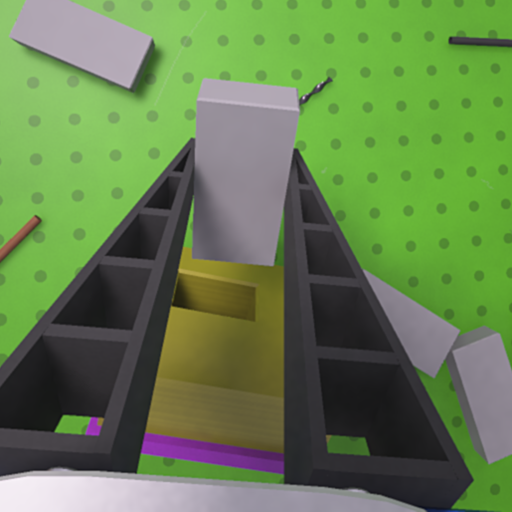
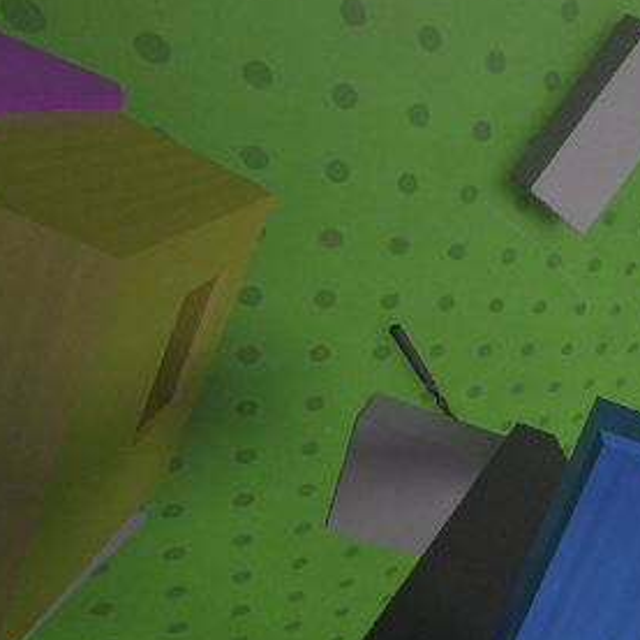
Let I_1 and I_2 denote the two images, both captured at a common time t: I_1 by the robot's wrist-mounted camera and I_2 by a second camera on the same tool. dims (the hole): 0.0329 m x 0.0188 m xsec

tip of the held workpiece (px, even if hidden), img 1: (234, 249)
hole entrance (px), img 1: (216, 294)
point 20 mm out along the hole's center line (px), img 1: (227, 256)
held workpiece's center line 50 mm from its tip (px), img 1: (246, 122)
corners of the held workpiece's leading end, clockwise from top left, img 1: (198, 234), (271, 240), (271, 265), (193, 258)
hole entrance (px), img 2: (181, 356)
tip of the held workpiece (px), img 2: (349, 459)
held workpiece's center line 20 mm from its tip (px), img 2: (447, 489)
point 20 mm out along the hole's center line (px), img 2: (289, 398)
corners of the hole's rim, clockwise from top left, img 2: (186, 298), (226, 273), (176, 403), (133, 443)
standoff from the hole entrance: 35.4 mm
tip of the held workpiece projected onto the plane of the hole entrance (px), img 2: (145, 385)
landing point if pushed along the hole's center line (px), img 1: (213, 322)

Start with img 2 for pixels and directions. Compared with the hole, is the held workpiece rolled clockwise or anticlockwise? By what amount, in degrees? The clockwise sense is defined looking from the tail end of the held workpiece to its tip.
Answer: 0°

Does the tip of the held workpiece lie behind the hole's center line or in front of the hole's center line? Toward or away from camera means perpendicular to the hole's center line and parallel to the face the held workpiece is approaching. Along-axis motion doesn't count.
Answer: in front

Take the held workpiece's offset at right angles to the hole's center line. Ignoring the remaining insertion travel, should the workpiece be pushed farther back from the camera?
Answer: Yes.

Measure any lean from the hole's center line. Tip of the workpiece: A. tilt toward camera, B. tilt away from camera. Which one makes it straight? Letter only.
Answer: A

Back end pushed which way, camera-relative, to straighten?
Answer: Away from the camera.

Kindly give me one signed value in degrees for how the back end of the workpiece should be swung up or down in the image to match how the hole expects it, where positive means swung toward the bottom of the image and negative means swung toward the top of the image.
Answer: +3°

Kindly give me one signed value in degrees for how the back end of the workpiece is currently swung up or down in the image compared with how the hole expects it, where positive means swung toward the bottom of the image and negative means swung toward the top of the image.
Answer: -3°
